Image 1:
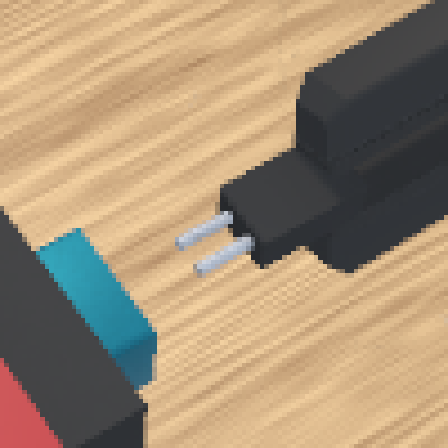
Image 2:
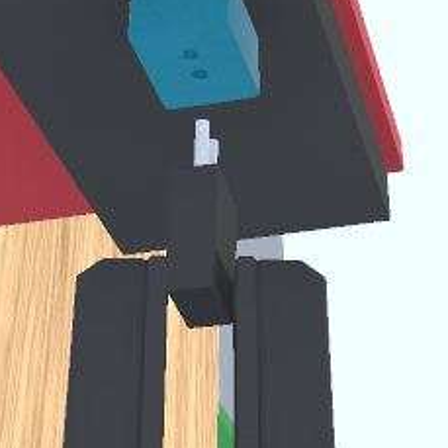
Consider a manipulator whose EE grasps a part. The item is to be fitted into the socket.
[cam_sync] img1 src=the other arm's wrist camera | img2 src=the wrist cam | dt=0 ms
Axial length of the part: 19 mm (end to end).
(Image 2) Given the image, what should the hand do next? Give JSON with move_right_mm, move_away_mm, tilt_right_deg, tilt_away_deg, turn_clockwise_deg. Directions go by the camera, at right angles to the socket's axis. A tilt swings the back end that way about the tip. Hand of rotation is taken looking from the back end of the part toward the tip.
{"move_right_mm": -1.4, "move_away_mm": 0.4, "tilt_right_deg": 1, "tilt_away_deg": 0, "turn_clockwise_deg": -2}
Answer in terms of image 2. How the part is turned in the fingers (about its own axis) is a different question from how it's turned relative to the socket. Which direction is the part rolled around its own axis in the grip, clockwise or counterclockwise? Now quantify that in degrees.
15° counterclockwise
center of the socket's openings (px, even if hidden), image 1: (115, 306)
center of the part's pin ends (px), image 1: (187, 257)
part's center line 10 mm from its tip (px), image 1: (271, 211)
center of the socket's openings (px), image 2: (195, 66)
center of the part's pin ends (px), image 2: (207, 132)
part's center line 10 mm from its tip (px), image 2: (203, 221)
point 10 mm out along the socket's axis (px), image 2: (192, 148)
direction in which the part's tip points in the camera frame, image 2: [0.00, -0.74, 0.68]
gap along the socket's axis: 8.4 mm
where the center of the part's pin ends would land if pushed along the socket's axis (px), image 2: (208, 63)
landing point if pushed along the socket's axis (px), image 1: (115, 298)
